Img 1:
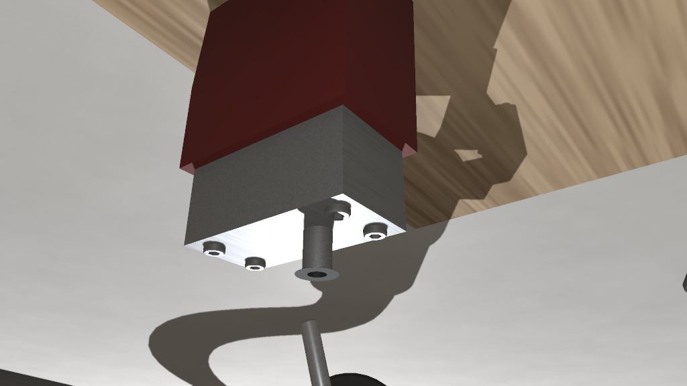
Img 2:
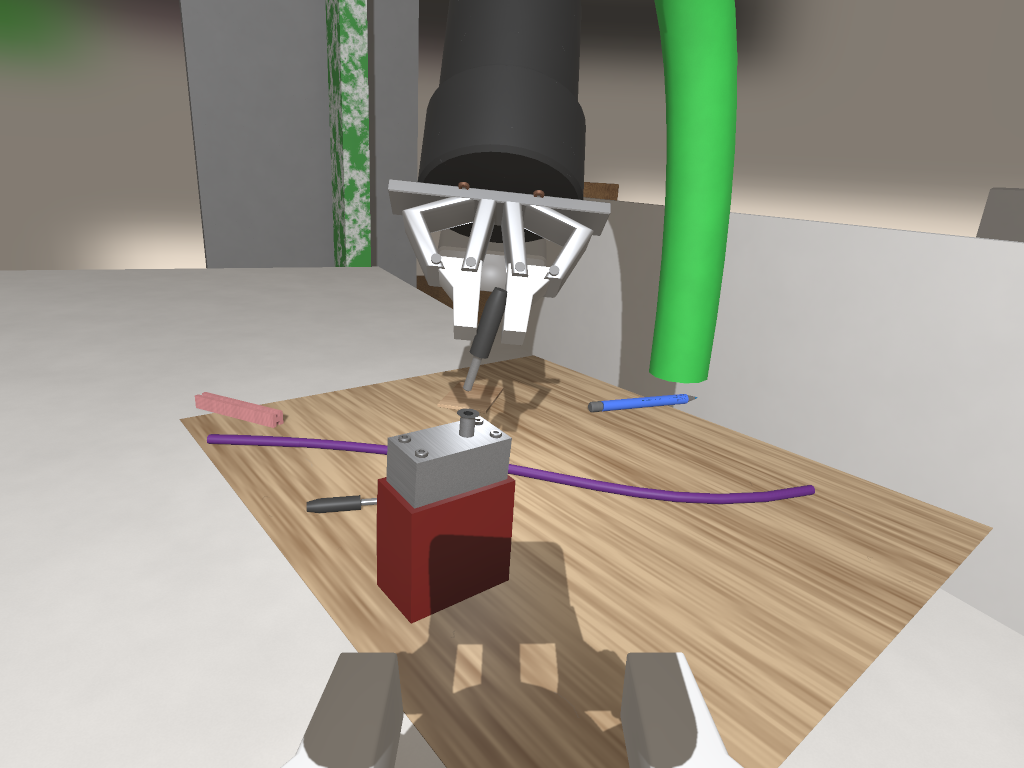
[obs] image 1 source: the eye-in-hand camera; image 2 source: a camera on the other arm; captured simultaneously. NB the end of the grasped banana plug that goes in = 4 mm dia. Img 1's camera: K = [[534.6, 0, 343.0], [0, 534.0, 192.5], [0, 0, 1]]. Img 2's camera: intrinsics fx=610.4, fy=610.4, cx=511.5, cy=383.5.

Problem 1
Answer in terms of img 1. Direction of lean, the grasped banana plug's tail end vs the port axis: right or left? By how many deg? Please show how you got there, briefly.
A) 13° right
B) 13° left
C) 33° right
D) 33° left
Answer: Leading end at (308, 320)
10 mm back along its center line: (317, 366)
If it were straight, that would be at (307, 367)
The difference has a component of 10.6 px right
At about 4.71 px/mm, that's 10.6 / 4.71 = 2.3 mm
Its tail end leans asin(2.3 / 10) = 13° that way, so its leading end points left
Answer: A
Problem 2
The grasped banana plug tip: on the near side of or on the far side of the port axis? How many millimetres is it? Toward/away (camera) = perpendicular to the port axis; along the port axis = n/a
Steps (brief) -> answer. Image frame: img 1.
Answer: Img 1: leading end at (308, 320), port at (317, 274)
Img 2: leading end at (466, 389), port at (468, 413)
Let g be the gap along the axis, d the offset away from img 1's camera, and s the offset to the right in img 1
s ≈ -1.7 mm
In img 1 it looks 10.1 mm out along the axis: 0.95 g + 0.3 d = 10.1
In img 2 it looks 10.6 mm out along the axis: 0.9 g - 0.43 d - 0.03 s = 10.6
Solving: g = 11.1 mm, d = -1.4 mm
Answer: 1.4 mm to the near side
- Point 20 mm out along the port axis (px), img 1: (315, 363)
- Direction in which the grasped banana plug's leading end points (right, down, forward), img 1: [-0.22, -0.87, 0.44]
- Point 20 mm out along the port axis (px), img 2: (471, 373)
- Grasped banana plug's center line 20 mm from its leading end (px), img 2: (480, 350)
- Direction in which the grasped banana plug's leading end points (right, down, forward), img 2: [-0.33, 0.88, 0.34]
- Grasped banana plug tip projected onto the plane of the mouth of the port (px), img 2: (464, 411)
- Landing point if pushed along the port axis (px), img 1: (309, 272)
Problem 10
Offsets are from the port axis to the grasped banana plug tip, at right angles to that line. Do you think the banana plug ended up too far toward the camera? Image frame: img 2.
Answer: No
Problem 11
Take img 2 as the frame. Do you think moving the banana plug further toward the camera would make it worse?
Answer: No
